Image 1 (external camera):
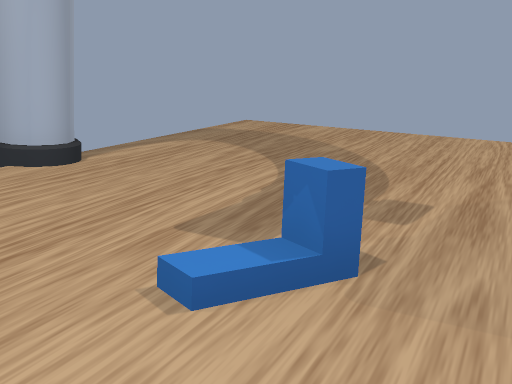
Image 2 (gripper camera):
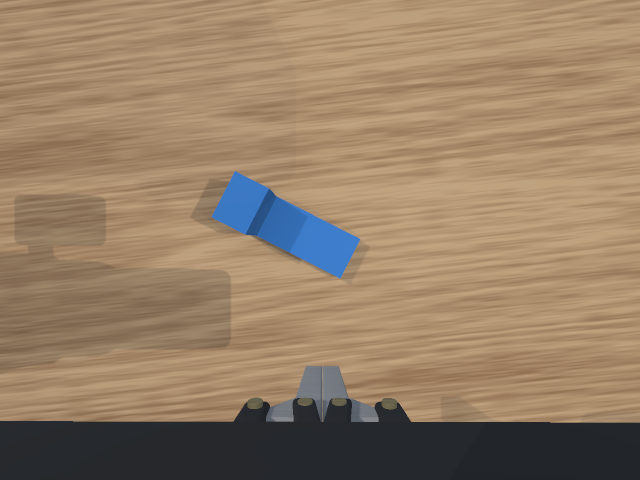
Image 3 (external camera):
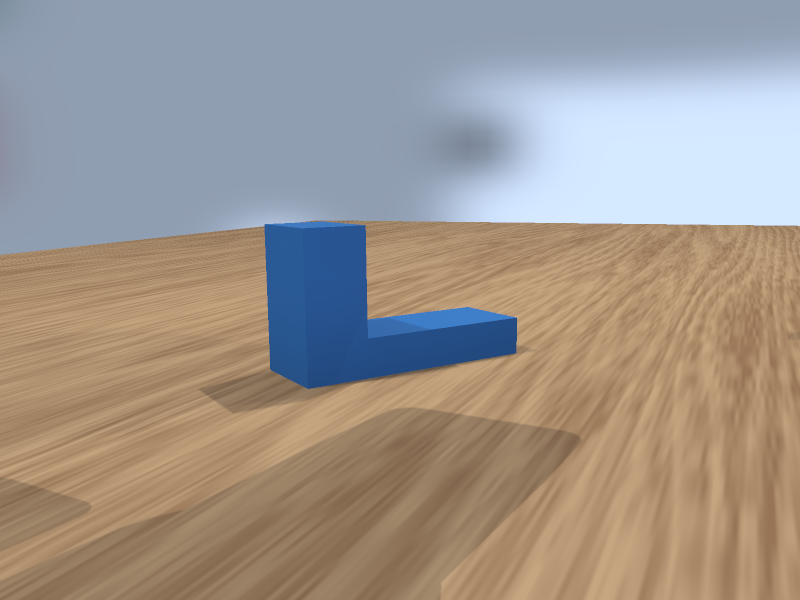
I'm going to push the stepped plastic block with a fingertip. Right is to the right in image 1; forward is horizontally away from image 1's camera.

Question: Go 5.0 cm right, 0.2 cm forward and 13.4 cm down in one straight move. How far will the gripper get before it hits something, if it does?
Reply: All the way
